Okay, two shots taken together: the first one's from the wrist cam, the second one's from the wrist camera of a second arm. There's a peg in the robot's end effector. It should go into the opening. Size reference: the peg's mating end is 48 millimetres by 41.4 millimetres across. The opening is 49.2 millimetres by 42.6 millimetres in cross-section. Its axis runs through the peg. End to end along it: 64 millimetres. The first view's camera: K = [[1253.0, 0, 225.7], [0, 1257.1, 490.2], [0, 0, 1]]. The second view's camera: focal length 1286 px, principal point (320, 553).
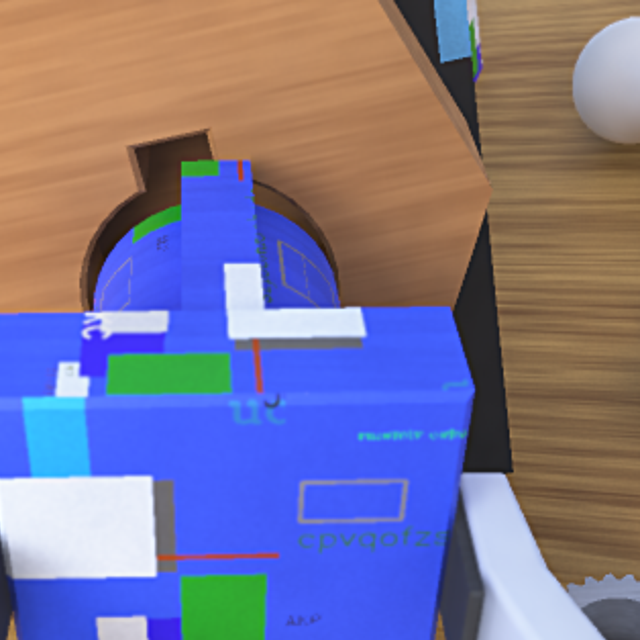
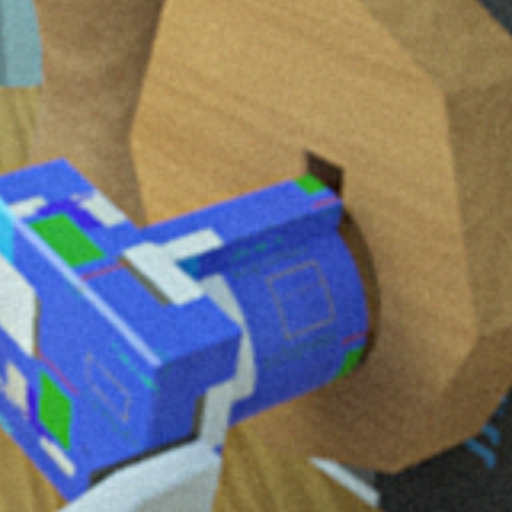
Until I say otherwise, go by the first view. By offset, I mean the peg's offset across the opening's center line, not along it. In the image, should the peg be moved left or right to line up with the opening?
Left
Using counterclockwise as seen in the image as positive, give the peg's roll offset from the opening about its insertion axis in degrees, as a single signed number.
-12.5
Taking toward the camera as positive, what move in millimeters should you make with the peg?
0.9 mm
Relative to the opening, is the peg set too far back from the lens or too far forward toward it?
Too far back from the lens, 0.9 mm.
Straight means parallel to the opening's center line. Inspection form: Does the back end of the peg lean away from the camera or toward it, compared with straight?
The back end leans 2.2° away from the camera.
